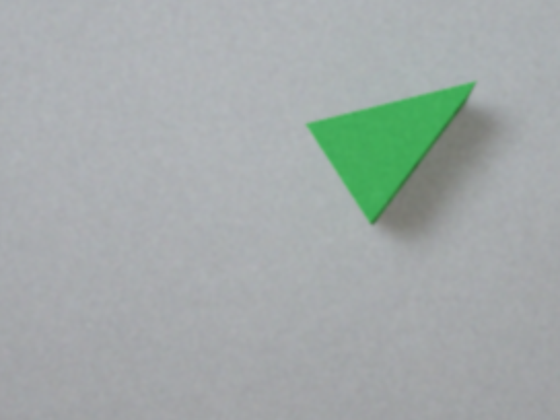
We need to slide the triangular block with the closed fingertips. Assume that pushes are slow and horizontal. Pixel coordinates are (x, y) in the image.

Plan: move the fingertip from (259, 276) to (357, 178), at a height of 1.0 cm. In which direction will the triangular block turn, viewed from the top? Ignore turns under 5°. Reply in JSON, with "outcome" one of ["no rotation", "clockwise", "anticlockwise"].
{"outcome": "no rotation"}
